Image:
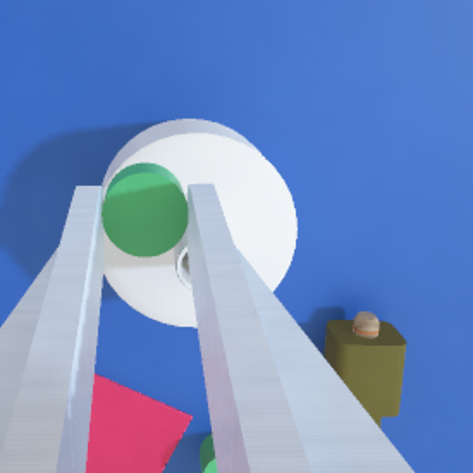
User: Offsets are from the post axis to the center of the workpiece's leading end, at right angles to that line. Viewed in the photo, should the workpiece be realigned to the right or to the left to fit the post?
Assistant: Right
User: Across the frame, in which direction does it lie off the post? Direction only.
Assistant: left
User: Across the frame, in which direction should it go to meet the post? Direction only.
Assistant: right
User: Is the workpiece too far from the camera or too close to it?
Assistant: Too close to the camera, by 16.8 mm.
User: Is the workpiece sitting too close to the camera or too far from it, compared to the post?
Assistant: Too close
